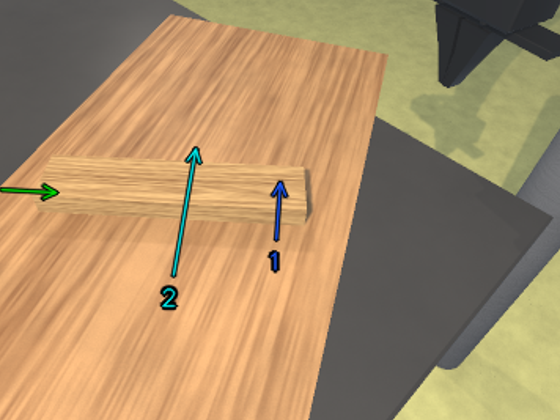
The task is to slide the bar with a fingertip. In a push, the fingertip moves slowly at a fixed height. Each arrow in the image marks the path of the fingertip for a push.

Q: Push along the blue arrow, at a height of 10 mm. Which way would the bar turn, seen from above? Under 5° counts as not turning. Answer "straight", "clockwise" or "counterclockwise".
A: counterclockwise
